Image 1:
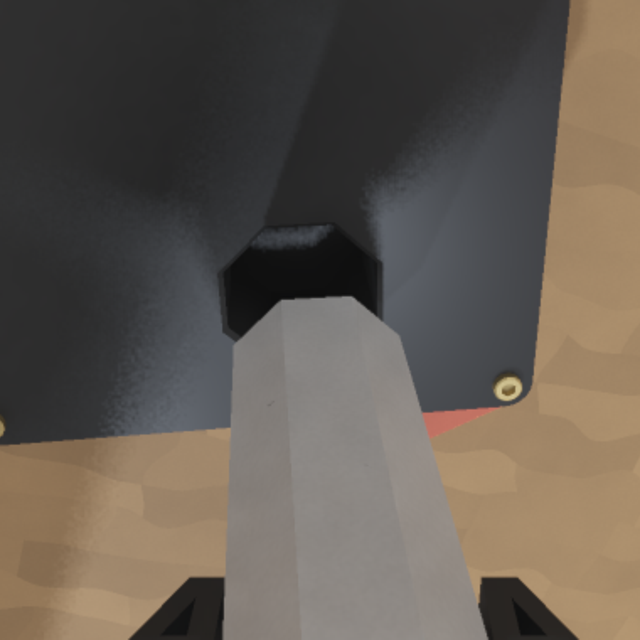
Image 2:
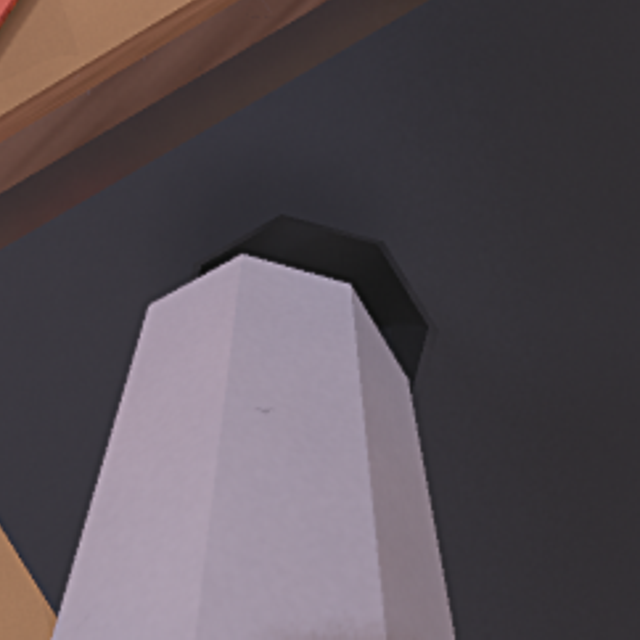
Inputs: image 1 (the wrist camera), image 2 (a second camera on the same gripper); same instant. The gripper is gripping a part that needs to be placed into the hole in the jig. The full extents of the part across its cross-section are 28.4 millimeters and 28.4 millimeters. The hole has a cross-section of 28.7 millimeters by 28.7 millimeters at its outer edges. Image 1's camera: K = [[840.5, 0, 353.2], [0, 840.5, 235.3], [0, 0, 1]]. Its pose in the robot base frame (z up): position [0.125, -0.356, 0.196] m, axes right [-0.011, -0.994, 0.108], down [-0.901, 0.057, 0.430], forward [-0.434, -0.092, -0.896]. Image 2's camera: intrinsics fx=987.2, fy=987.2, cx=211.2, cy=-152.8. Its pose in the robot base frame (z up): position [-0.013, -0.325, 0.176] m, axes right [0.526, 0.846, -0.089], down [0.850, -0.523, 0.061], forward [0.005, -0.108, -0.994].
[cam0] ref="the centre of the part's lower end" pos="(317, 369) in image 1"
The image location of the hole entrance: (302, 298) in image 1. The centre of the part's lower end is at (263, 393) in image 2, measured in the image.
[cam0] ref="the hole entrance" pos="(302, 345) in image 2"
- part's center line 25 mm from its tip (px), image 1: (329, 466)
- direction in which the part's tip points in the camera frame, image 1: [-0.11, -0.43, 0.90]
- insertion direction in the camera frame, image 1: [-0.11, -0.43, 0.90]
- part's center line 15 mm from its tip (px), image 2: (257, 492)
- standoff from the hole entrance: 15.8 mm
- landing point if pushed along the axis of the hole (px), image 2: (268, 314)
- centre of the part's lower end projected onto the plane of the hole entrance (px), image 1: (312, 321)

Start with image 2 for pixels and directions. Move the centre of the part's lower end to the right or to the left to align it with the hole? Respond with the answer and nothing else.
right

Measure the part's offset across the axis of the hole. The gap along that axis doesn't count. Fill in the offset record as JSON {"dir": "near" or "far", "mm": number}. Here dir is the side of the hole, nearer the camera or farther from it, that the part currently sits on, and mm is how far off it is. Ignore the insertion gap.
{"dir": "near", "mm": 3.5}

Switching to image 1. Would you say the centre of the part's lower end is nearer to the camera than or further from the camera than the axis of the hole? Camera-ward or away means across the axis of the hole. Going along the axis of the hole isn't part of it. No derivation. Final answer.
further

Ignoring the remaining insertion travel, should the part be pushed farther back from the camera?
No.
